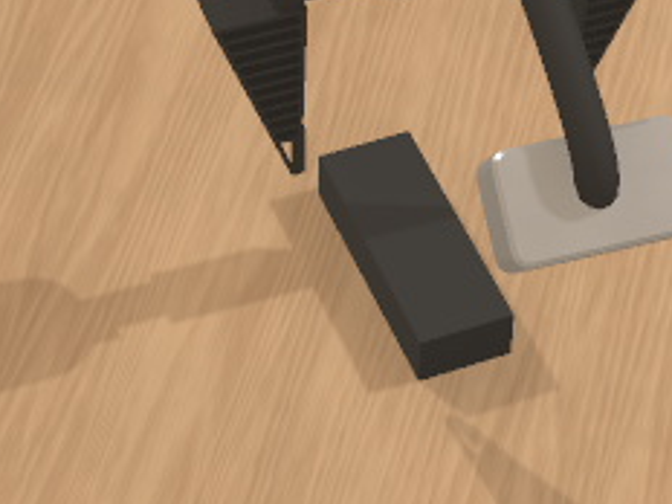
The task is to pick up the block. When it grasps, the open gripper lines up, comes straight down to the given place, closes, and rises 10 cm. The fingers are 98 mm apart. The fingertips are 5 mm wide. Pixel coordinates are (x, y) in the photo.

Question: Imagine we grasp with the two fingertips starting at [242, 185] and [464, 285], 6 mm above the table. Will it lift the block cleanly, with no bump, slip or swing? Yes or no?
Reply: No
